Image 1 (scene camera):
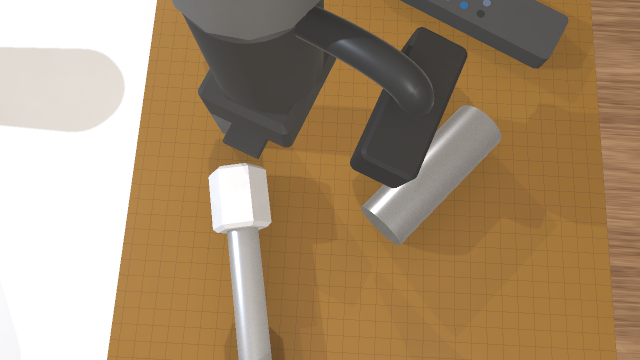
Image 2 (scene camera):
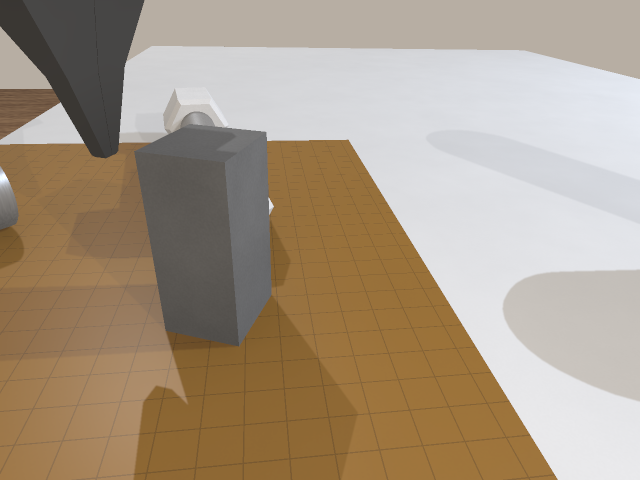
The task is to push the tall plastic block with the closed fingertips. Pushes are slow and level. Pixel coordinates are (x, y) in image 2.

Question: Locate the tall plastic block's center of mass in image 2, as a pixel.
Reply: (214, 234)

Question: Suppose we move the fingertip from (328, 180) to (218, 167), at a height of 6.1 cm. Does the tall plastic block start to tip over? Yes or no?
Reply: Yes
